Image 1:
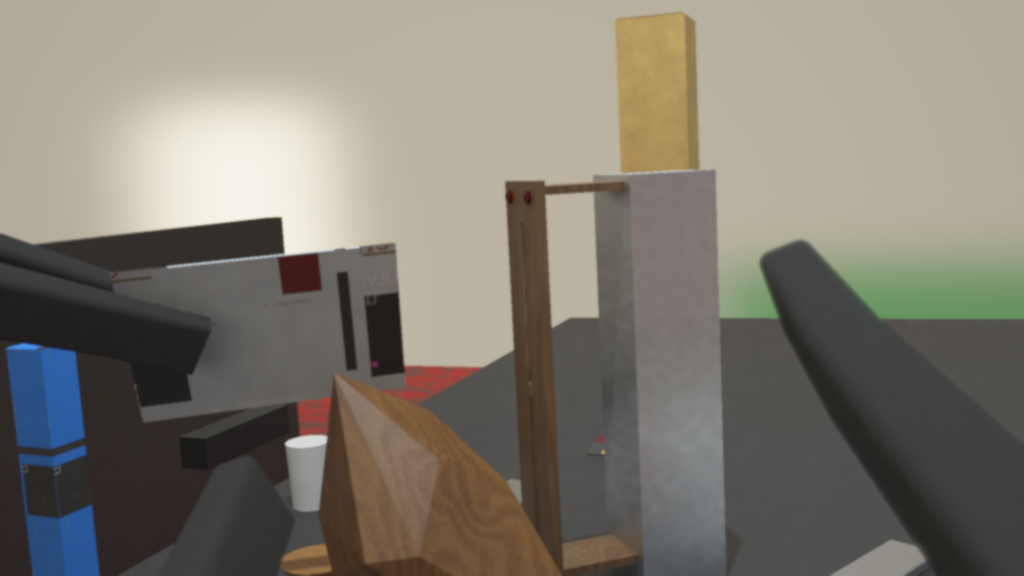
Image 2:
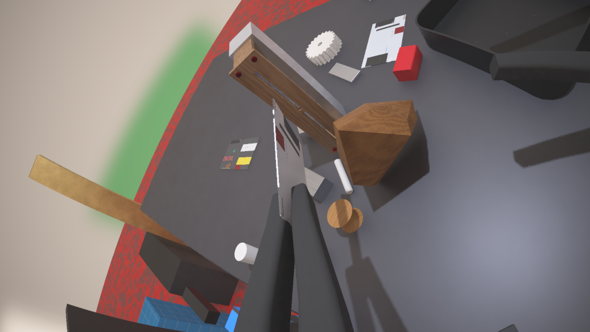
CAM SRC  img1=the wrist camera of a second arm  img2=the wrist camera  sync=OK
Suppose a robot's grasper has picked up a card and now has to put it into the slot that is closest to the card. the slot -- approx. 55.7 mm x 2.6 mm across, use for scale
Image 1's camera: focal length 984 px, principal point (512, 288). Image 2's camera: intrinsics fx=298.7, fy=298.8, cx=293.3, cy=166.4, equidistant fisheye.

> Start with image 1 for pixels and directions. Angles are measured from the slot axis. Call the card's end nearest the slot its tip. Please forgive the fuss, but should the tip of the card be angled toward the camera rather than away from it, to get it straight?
No
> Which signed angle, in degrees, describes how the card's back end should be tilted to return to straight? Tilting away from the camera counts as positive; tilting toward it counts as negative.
-8°
